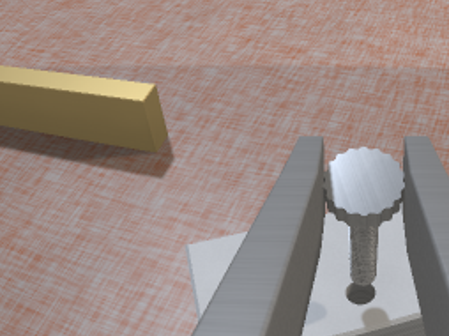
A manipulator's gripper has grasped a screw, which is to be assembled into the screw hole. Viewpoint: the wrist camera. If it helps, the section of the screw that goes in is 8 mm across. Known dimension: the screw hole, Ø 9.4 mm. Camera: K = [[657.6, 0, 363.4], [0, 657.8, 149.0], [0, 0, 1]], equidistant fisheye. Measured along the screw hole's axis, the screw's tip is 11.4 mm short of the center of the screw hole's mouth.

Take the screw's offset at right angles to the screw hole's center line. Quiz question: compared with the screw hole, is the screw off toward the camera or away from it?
Toward it
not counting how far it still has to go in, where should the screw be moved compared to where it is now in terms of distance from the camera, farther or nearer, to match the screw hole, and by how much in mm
farther, 1.4 mm
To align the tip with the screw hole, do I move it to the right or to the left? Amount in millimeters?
Left, 0.8 mm
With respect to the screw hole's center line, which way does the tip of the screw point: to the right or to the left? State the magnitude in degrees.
0°
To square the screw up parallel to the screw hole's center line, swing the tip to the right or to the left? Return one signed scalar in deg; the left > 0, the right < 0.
0
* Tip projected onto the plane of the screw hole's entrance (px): (363, 296)
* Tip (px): (363, 274)
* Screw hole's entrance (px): (360, 292)
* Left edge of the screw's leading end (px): (350, 274)
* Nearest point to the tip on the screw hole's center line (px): (360, 270)
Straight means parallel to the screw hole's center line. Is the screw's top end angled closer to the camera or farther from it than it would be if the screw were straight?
It's angled closer to the camera.
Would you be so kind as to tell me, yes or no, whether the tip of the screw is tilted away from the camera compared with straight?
Yes
